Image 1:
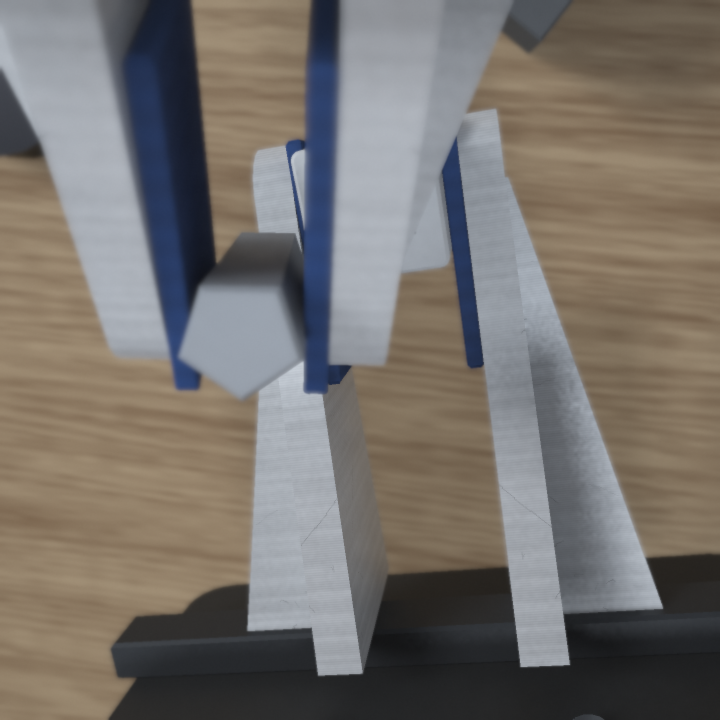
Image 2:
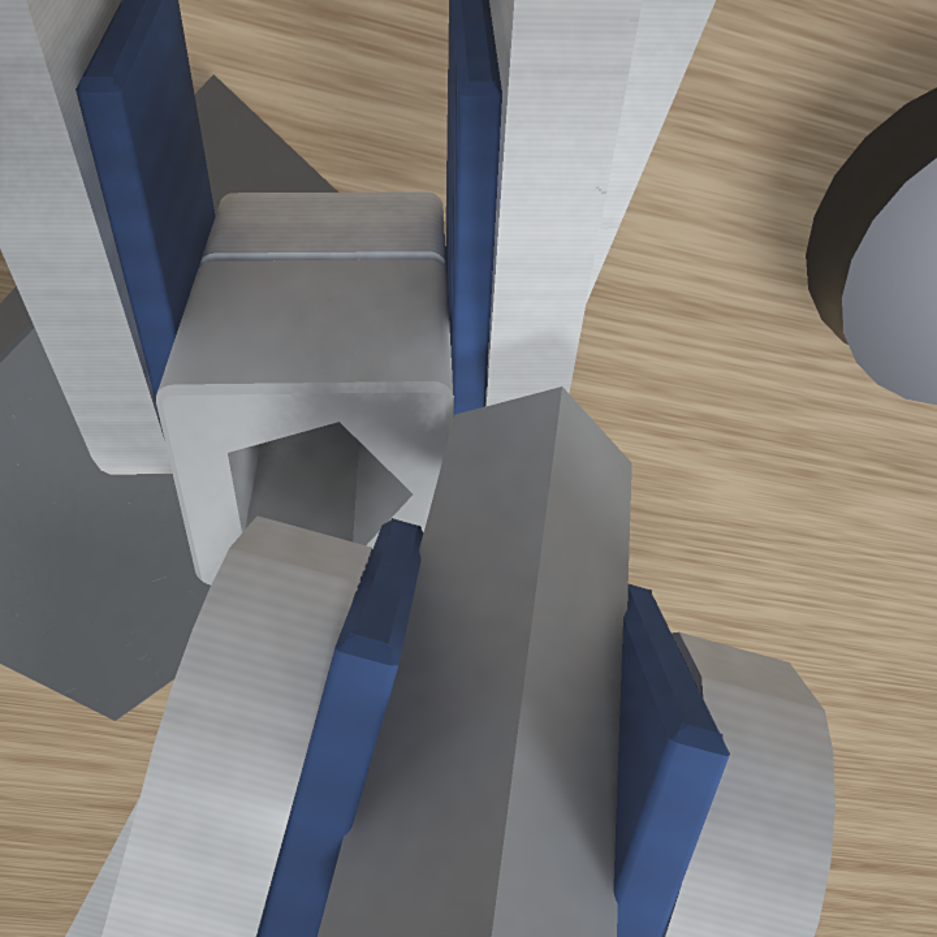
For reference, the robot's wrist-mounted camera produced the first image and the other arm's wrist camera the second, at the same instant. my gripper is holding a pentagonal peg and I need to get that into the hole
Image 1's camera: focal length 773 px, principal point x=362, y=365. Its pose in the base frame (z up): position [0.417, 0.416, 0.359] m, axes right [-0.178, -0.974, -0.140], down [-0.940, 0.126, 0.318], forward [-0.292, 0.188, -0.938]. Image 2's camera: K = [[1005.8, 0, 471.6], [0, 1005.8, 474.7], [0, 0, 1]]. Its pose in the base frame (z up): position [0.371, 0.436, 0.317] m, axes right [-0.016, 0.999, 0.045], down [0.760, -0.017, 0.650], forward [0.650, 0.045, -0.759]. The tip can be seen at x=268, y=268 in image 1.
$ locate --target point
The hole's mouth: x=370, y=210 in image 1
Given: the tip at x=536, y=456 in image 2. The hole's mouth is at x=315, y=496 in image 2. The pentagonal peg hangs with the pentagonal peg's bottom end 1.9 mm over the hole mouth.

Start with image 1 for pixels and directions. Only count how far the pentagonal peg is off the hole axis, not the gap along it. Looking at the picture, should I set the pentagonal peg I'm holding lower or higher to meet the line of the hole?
higher
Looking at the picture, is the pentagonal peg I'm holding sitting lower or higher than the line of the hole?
lower
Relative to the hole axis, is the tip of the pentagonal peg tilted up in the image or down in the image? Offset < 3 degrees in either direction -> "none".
none
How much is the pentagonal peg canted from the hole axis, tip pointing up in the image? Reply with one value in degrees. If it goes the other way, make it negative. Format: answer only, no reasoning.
-1
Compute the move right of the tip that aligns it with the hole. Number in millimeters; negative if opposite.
11.0
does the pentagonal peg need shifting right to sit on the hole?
yes
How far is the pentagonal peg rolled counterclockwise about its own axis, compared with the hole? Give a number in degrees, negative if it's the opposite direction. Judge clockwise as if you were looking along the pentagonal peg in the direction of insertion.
6
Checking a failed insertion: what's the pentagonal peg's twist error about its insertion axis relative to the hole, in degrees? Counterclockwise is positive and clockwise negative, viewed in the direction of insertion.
6°
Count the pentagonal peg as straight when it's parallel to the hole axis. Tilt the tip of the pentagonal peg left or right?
Right
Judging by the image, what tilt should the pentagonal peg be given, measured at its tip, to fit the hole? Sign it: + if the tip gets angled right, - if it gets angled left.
11°
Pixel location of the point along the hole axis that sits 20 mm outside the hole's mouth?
x=339, y=241
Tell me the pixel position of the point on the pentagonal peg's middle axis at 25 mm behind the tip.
x=246, y=325
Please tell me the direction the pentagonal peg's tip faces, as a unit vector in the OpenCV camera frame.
[-0.05, -0.30, 0.95]
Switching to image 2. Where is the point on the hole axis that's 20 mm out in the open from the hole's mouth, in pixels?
x=279, y=820
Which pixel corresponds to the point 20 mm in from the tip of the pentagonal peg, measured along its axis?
x=486, y=788
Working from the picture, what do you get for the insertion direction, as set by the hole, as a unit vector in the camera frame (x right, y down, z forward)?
[-0.05, -0.65, 0.76]
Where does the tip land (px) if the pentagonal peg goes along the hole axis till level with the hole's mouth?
x=533, y=433
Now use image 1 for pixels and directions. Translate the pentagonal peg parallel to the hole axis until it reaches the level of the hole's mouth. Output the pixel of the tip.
x=273, y=265
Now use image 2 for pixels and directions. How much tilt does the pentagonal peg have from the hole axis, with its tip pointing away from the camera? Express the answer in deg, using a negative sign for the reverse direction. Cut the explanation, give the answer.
0
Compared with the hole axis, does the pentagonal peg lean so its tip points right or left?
Right
